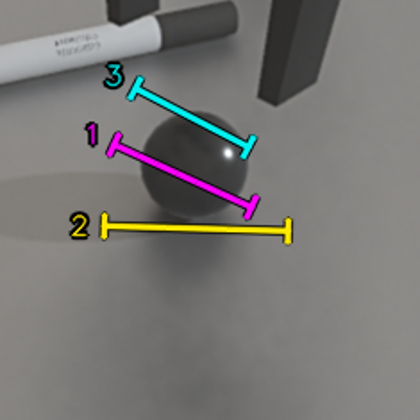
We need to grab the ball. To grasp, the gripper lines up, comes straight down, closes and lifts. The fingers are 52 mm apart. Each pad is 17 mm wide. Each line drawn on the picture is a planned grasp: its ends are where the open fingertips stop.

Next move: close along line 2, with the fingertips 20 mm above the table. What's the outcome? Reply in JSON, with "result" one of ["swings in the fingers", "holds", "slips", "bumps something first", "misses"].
{"result": "misses"}
